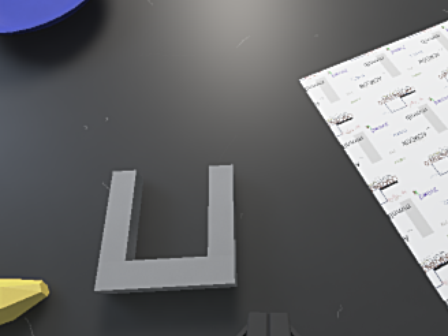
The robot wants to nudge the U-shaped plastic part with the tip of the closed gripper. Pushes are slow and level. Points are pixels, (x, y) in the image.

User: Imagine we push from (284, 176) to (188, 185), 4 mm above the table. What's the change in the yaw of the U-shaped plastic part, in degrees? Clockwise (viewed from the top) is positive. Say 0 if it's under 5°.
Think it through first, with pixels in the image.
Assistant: In the image, it goes mostly left.
The center of mass is at (171, 237).
The push's line passes above the center of mass.
Pushing left, above the center of mass, turns it counterclockwise.
Answer: -26
